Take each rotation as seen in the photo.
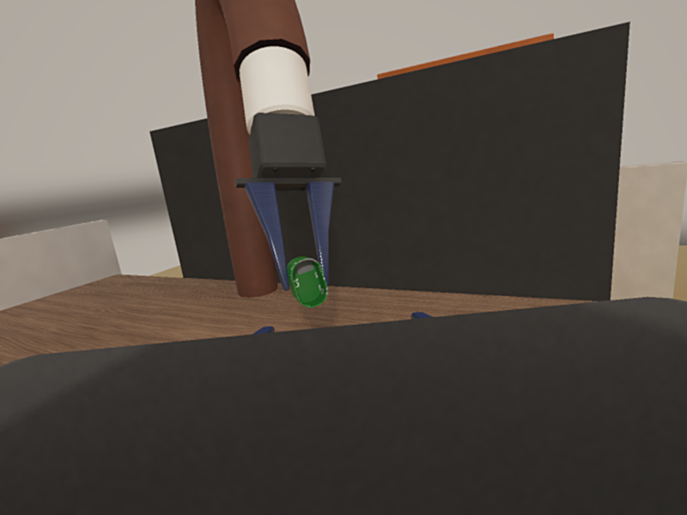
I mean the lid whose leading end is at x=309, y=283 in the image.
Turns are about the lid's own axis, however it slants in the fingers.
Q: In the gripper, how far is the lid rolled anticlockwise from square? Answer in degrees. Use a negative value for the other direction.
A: +14

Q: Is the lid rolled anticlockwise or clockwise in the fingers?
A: Anticlockwise
